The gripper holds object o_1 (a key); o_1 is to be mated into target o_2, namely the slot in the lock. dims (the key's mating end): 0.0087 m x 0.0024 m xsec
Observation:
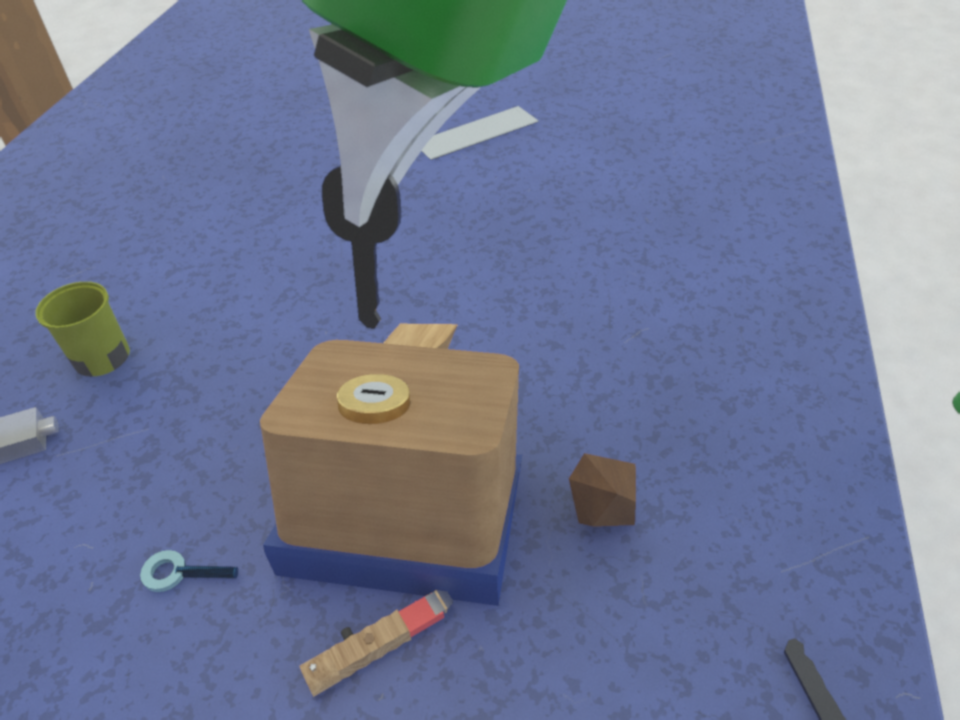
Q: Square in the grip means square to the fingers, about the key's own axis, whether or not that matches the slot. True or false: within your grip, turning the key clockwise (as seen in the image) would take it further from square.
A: False
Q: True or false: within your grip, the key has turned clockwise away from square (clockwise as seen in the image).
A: False
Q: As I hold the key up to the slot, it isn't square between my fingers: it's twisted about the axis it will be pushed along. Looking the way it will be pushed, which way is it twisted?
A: Counterclockwise
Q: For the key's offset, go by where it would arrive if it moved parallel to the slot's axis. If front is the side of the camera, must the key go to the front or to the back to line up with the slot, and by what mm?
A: To the back, 6.1 mm.
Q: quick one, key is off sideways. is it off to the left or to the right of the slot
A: to the right
